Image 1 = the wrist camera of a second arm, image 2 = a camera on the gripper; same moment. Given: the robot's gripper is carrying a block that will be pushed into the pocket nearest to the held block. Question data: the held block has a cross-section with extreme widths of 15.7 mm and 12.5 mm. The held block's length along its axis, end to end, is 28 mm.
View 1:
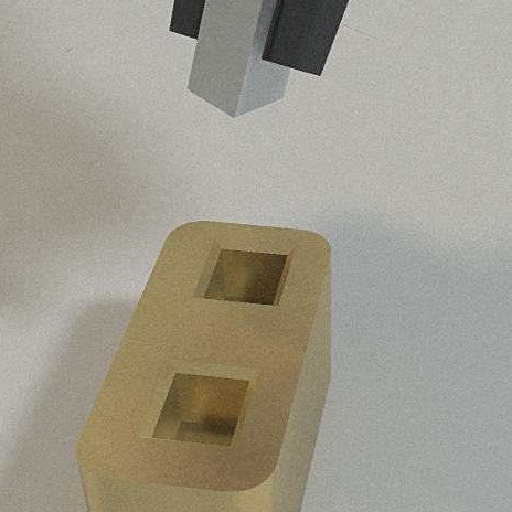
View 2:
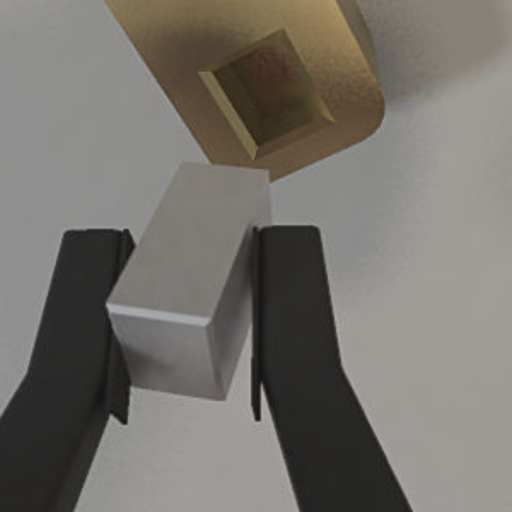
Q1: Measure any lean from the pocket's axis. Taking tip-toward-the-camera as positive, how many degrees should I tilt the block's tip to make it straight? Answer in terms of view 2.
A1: -13 degrees

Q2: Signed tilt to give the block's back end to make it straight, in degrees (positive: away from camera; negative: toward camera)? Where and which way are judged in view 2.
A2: -13°

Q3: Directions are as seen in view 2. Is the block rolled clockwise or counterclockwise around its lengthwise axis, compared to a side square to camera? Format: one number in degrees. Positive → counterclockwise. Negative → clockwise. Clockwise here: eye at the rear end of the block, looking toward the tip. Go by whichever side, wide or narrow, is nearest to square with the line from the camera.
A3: 22

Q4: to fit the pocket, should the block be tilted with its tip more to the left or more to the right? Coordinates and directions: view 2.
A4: left

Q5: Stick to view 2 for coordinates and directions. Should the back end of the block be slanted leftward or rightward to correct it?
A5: It should be slanted rightward.

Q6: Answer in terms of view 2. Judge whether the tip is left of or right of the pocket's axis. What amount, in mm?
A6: left, 2.4 mm

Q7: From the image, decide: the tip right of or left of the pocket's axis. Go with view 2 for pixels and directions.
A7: left

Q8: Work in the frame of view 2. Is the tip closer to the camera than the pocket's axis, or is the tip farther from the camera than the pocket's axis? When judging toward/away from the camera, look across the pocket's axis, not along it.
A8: closer

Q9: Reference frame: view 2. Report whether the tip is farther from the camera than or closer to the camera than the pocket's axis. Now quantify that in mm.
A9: closer, 1.9 mm

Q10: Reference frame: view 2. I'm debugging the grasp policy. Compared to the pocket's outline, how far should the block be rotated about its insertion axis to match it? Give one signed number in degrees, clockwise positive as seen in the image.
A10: -27°

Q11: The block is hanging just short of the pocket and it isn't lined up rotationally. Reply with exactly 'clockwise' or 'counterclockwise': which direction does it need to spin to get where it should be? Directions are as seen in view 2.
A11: counterclockwise
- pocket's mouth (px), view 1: x=245, y=270
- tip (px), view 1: x=235, y=96
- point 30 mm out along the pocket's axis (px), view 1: x=239, y=159
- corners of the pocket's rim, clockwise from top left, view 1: x=221, y=242, x=287, y=248, x=272, y=300, x=202, y=293
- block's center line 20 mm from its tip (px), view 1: x=256, y=5
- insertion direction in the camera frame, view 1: [-0.01, 0.76, 0.64]
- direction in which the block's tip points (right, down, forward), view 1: [-0.26, 0.77, 0.58]
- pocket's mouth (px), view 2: x=267, y=97
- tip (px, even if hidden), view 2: x=231, y=205
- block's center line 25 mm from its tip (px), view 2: x=174, y=340
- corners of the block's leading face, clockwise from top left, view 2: x=188, y=162, x=265, y=170, x=271, y=244, x=200, y=236
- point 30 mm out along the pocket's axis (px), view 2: x=255, y=165
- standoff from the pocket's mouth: 47.1 mm
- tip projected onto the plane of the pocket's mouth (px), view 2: x=257, y=86
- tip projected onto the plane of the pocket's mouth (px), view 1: x=245, y=278
